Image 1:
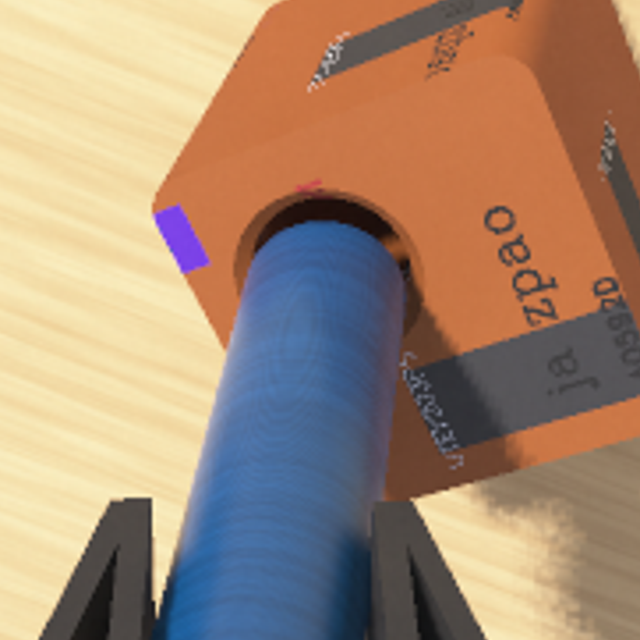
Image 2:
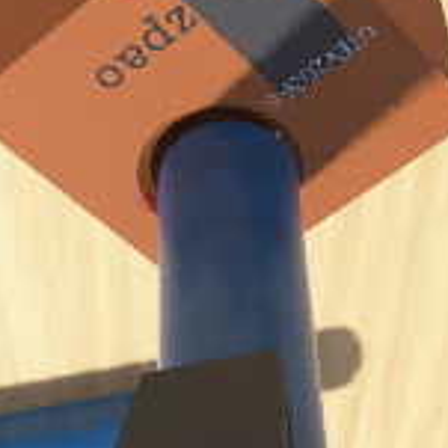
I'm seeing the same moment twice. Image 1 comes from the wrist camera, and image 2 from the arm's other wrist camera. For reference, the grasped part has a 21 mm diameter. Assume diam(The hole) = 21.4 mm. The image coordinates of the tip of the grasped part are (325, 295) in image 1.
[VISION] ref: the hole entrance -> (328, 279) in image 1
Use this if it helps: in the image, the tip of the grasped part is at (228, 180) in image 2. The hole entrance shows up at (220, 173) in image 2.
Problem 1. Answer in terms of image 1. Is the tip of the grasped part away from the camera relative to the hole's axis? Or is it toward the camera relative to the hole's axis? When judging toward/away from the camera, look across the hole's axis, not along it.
Away

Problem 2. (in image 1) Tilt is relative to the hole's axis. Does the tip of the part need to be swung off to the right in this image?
Yes.
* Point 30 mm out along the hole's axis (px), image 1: (281, 401)
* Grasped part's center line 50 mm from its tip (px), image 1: (281, 524)
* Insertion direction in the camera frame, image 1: [0.22, -0.59, 0.77]
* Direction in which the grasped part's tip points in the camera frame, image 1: [0.13, -0.61, 0.78]
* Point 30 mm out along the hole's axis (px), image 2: (230, 312)
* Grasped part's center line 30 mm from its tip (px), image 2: (234, 306)
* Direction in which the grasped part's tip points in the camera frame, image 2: [-0.03, -0.70, 0.71]
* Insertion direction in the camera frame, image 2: [-0.05, -0.77, 0.64]
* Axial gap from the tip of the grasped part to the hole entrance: 2.1 mm
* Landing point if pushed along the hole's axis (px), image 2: (227, 171)
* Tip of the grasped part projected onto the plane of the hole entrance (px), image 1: (328, 287)

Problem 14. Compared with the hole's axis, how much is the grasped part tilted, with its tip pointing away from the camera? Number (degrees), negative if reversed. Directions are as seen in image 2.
5

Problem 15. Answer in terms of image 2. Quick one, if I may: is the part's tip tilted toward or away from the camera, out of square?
Away
